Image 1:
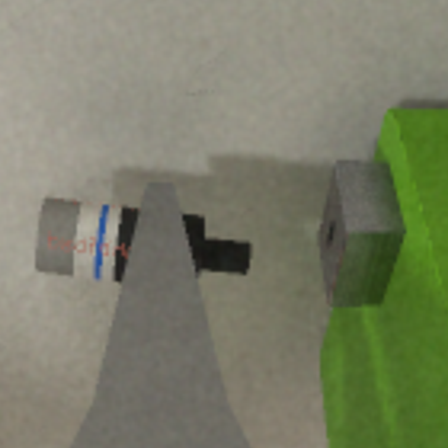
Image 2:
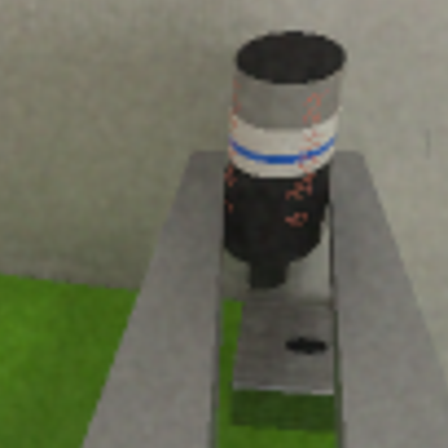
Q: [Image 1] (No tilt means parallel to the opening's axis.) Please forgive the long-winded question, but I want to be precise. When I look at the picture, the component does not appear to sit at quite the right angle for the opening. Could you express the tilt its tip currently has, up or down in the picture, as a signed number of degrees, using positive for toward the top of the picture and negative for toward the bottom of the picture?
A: -5°
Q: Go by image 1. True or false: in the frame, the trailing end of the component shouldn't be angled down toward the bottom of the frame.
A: False
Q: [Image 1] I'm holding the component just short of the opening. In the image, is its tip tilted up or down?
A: Down
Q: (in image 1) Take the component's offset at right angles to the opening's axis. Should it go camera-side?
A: Yes.
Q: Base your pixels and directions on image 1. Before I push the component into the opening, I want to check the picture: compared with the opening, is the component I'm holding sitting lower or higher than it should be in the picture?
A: lower
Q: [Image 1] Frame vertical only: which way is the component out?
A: Toward the bottom
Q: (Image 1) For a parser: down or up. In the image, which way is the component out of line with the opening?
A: down
